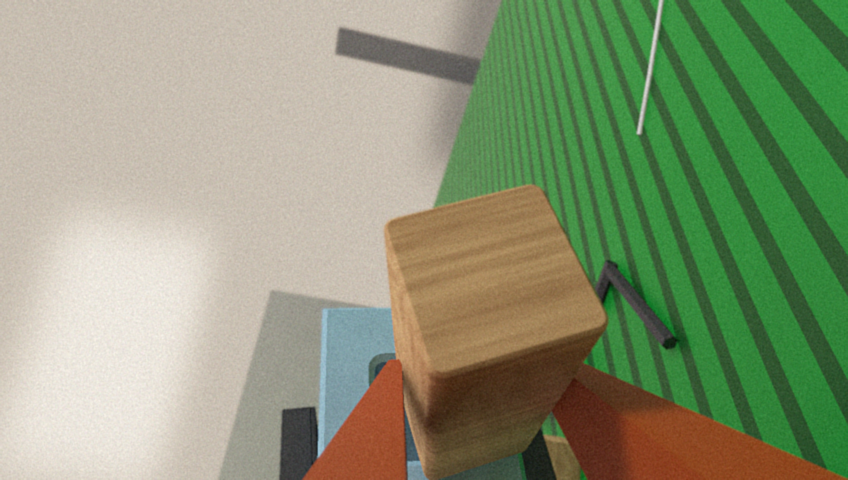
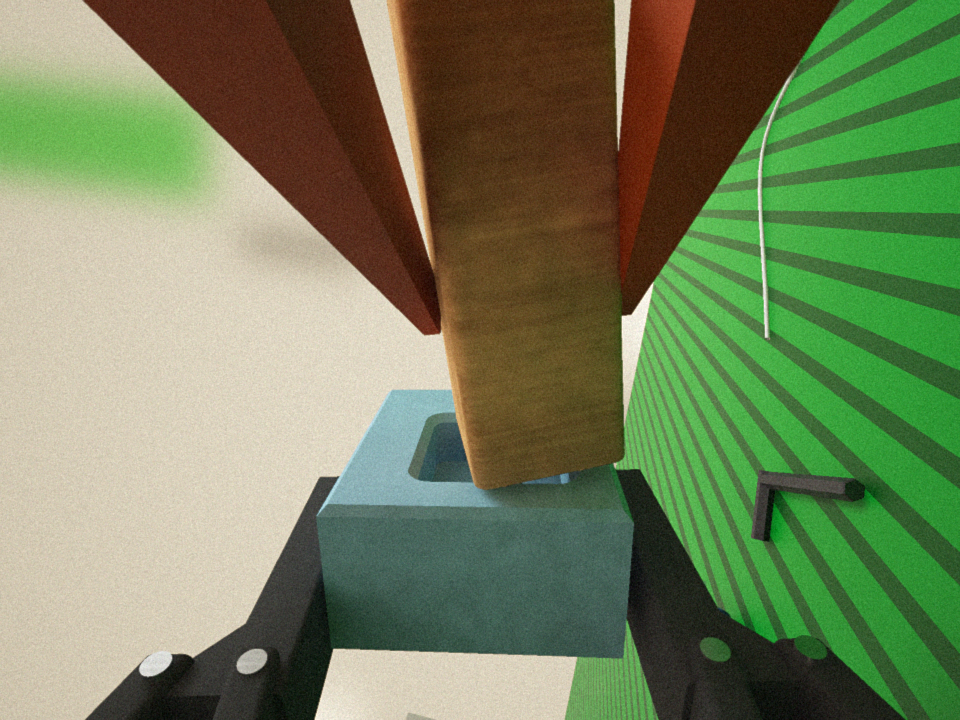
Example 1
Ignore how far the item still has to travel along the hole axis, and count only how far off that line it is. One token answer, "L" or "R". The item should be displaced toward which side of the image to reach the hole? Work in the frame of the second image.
L

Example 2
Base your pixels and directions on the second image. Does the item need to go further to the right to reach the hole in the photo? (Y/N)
N

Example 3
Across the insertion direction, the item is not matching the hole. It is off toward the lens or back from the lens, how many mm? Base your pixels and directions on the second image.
Toward the lens, 4.9 mm.

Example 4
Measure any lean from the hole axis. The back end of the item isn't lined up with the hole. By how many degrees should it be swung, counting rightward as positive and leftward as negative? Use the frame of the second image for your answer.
+6°

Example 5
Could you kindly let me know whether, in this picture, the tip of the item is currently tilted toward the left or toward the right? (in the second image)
The tip is tilted toward the right.

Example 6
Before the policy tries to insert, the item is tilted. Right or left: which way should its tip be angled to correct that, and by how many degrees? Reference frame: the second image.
Left, 6 degrees

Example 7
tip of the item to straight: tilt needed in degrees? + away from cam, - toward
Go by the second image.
-8°

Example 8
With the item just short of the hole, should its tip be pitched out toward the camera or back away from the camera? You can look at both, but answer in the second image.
Out toward the camera

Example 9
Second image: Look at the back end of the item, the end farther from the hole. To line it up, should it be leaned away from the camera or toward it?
Away

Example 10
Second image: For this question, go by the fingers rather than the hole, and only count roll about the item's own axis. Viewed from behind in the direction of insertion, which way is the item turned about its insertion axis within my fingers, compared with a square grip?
Anticlockwise

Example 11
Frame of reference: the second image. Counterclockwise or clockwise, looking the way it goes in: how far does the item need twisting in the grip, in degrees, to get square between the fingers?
clockwise, 13 degrees

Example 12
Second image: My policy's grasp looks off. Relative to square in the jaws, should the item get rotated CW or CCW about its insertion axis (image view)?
CW

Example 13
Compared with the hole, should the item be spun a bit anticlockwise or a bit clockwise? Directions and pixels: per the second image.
clockwise

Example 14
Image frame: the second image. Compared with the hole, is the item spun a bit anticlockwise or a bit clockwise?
anticlockwise
